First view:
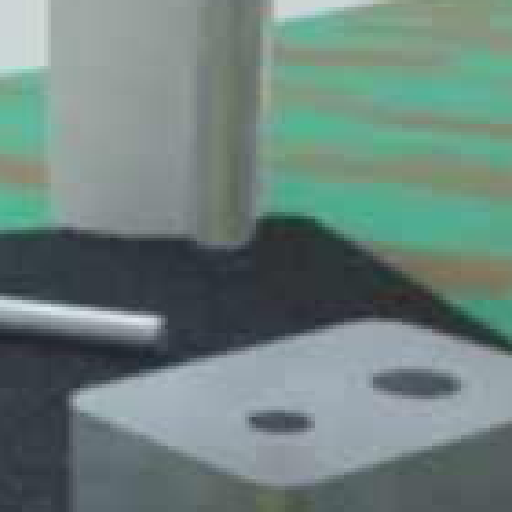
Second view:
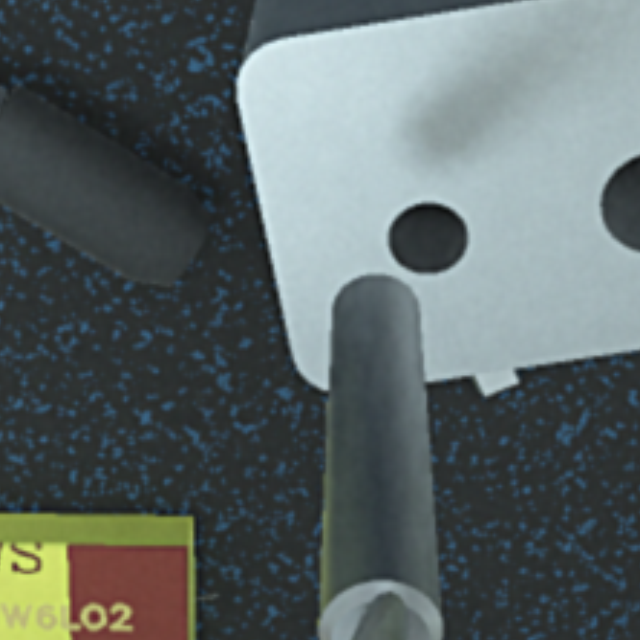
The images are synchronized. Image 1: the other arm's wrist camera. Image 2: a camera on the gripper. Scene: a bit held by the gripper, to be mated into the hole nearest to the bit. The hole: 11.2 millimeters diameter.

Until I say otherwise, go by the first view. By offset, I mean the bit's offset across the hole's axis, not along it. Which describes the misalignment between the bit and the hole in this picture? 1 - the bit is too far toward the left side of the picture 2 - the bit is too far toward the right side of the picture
1

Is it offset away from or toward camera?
Away

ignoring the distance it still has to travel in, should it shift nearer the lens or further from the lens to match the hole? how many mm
nearer the lens, 2 mm

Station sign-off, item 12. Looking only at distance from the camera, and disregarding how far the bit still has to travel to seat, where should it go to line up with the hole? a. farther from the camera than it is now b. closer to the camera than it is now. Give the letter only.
b
